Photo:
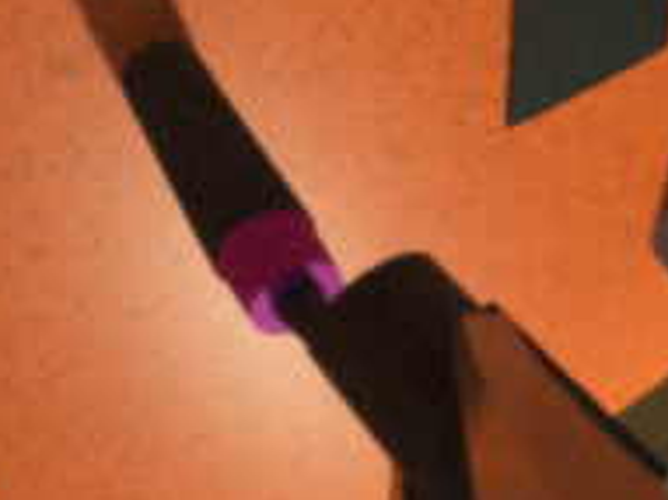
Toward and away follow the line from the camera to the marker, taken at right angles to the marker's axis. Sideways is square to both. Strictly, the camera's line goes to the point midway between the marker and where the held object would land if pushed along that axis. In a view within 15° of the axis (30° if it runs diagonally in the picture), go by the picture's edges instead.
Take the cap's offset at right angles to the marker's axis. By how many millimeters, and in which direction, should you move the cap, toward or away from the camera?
2 mm away from the camera

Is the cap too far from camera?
No

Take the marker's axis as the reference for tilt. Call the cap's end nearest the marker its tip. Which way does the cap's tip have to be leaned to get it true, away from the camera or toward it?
Away

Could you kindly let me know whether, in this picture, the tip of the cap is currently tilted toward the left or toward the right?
The tip is tilted toward the left.

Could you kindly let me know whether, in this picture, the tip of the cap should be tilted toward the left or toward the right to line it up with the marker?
The tip should be tilted toward the right.

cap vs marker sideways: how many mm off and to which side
7 mm, right
